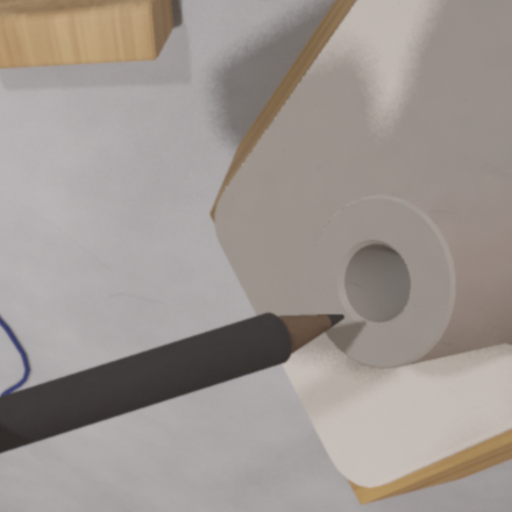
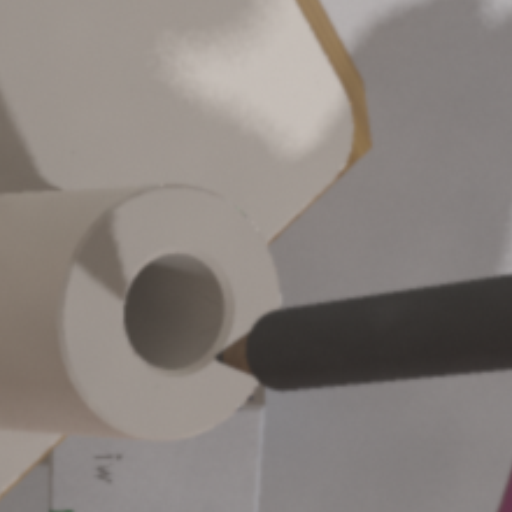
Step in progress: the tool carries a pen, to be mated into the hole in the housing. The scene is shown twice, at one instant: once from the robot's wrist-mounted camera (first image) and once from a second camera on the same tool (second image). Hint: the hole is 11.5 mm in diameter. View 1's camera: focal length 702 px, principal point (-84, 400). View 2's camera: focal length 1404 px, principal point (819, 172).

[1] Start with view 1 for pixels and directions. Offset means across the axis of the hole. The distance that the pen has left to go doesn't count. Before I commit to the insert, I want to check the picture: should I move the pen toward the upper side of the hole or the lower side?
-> Move it toward the upper side in the picture.
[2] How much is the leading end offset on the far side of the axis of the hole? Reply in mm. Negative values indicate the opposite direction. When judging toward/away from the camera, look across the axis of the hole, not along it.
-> -3
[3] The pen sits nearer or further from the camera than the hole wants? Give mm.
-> Nearer, 3 mm.
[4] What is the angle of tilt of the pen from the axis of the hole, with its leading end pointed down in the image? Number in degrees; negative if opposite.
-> -6
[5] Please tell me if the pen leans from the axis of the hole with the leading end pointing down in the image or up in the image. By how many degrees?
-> Up, 6°
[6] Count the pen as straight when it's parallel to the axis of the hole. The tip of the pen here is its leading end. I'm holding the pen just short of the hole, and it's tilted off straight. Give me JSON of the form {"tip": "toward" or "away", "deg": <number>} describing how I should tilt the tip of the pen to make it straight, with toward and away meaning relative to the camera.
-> {"tip": "away", "deg": 7}
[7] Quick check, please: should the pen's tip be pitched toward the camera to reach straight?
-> No
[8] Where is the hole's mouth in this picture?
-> (371, 284)
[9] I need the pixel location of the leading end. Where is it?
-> (342, 316)
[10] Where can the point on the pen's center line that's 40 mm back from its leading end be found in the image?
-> (71, 402)
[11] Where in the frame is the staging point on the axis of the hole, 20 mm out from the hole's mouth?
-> (250, 308)
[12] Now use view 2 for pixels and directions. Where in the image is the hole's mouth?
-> (180, 311)
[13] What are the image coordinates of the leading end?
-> (218, 357)
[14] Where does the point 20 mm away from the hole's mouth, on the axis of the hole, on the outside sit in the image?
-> (326, 311)
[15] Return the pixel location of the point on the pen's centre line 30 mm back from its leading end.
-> (426, 332)
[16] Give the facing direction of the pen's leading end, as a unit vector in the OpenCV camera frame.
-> [-0.81, 0.14, 0.57]
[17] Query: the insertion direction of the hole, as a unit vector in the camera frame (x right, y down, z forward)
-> [-0.88, 0.04, 0.46]
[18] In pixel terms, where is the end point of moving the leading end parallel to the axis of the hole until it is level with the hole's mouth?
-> (155, 356)
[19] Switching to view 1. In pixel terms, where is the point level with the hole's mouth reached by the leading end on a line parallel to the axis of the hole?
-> (396, 305)
